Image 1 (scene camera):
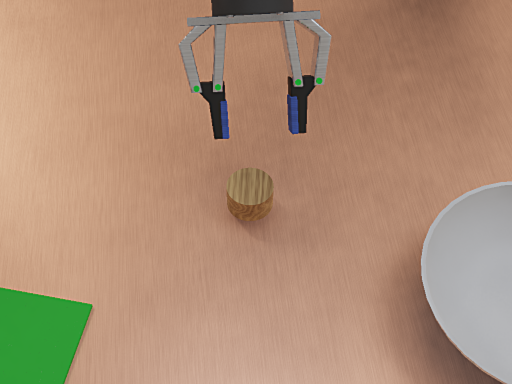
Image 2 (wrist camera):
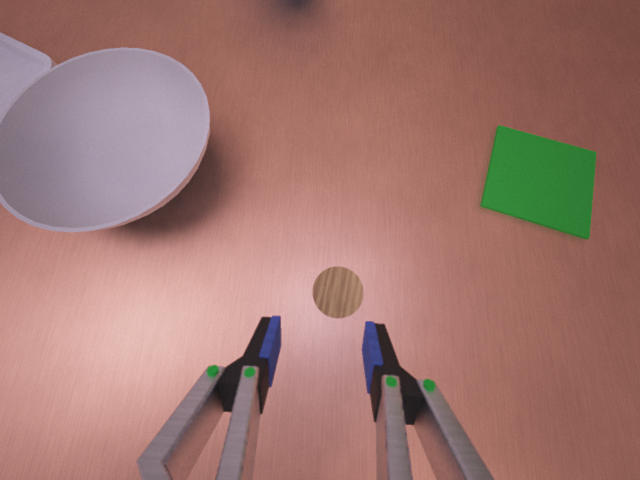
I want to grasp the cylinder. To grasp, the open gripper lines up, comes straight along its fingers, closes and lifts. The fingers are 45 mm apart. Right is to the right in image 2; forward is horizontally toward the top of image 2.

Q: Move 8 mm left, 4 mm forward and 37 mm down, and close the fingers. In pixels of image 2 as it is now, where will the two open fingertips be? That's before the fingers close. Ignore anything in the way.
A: (278, 320) and (342, 324)

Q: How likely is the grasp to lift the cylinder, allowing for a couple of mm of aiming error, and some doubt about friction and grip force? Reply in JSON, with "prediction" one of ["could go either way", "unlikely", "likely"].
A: {"prediction": "unlikely"}
